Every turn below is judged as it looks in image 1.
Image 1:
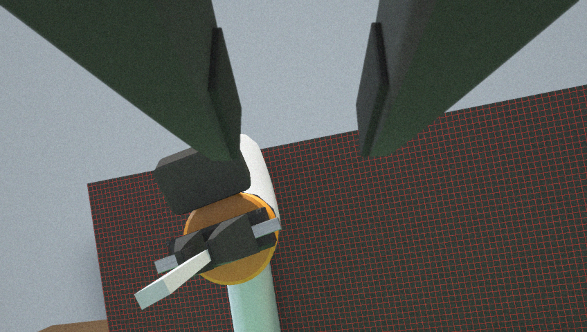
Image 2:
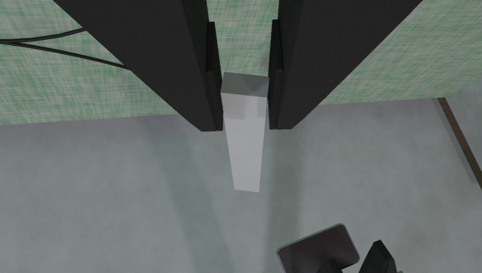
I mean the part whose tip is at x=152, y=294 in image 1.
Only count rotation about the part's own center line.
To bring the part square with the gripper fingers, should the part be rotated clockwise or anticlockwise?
Clockwise
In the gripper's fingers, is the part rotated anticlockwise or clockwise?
Anticlockwise
